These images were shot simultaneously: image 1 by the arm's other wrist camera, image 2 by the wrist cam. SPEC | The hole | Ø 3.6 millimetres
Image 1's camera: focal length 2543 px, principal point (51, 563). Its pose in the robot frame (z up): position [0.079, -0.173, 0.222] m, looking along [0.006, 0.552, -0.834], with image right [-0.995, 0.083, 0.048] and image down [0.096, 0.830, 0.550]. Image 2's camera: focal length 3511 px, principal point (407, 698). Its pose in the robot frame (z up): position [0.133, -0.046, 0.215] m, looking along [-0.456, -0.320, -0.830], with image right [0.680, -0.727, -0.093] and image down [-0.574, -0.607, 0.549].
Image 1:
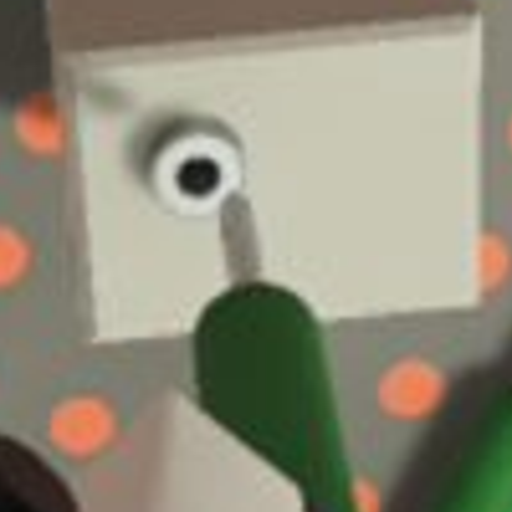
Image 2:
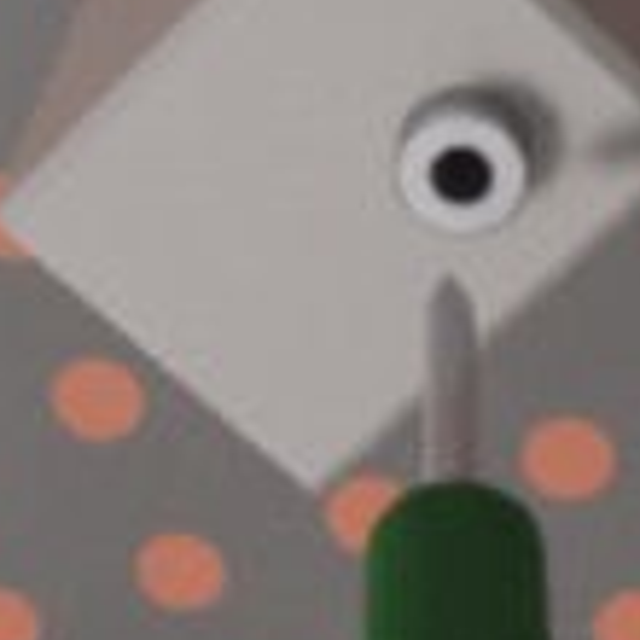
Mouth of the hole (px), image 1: (198, 177)
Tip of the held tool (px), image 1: (232, 191)
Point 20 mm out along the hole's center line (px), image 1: (226, 300)
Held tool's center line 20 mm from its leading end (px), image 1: (249, 298)
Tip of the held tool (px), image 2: (448, 274)
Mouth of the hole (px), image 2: (461, 176)
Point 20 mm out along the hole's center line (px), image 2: (427, 354)
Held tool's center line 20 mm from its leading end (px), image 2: (453, 477)
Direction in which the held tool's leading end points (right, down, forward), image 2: [0.00, -0.57, 0.82]
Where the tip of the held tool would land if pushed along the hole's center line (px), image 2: (458, 219)
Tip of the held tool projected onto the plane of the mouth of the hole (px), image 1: (223, 154)
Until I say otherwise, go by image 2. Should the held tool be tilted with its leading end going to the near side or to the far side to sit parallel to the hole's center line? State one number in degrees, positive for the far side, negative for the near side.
0
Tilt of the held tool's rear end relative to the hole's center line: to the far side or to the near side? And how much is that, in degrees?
0 degrees
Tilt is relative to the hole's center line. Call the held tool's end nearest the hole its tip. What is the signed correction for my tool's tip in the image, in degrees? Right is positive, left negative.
6°
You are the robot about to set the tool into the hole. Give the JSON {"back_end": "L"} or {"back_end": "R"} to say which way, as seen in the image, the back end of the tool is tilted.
{"back_end": "R"}
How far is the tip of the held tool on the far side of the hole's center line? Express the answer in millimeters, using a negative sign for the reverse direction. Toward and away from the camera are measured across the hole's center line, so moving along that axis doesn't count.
2.5
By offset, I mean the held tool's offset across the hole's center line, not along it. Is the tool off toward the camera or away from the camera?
away from the camera
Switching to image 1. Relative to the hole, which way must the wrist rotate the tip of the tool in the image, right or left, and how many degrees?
Left, 2 degrees
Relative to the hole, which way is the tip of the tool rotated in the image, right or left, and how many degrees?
Right, 2 degrees
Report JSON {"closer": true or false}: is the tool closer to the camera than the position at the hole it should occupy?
{"closer": true}
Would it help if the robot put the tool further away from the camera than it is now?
Yes
